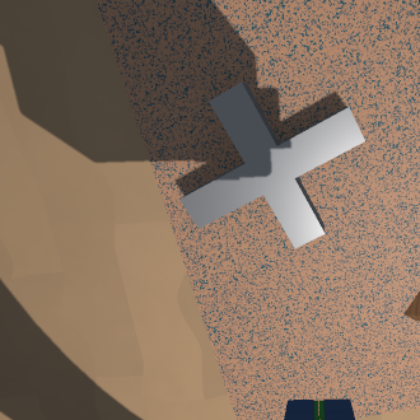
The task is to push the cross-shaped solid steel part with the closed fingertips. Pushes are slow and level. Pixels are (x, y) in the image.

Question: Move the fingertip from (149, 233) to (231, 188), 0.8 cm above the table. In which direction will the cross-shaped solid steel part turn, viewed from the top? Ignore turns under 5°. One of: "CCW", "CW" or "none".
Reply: none
